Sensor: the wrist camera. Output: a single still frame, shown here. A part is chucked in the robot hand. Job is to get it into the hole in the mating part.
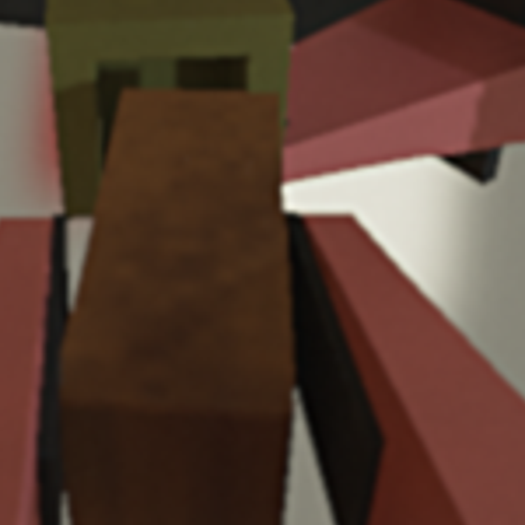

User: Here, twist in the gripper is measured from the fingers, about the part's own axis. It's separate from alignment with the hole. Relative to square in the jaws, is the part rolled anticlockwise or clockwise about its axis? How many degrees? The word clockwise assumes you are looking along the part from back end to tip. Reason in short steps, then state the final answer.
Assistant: Across its tip, its midline runs from (130, 149) to (272, 154)
Square in the fingers, that would run from (129, 145) to (271, 157)
So it's rolled about 3° anticlockwise
Answer: Anticlockwise, 3°
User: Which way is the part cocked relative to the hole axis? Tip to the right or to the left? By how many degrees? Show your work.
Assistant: Tip at (200, 151)
30 mm back along its center line: (186, 319)
If it were straight, that would be at (231, 315)
The difference has a component of 45.4 px to the left
At about 9.49 px/mm, that's 45.4 / 9.49 = 4.8 mm
Its back end leans asin(4.8 / 30) = 9° that way, so its tip points to the right
Answer: Right, 9°
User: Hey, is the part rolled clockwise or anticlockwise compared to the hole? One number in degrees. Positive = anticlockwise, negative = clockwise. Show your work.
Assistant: Across its tip, its midline runs from (130, 149) to (272, 154)
Matched to the hole, that would run from (130, 148) to (271, 154)
So it's rolled about 1° anticlockwise
Answer: 1
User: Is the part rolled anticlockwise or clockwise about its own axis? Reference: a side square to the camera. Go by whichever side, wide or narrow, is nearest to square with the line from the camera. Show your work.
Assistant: Across its tip, its midline runs from (130, 149) to (272, 154)
Square to the camera, that would run from (130, 145) to (271, 157)
So it's rolled about 4° anticlockwise
Answer: Anticlockwise
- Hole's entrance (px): (171, 123)
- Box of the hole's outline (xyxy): [95, 57, 245, 184]
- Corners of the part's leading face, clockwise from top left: (126, 89), (275, 93), (268, 209), (132, 203)
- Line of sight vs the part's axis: 36°
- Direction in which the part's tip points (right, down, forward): [0.09, -0.54, 0.83]
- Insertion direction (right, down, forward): [-0.07, -0.52, 0.85]
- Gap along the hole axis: 7.0 mm
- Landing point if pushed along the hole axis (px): (195, 123)
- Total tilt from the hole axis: 9°
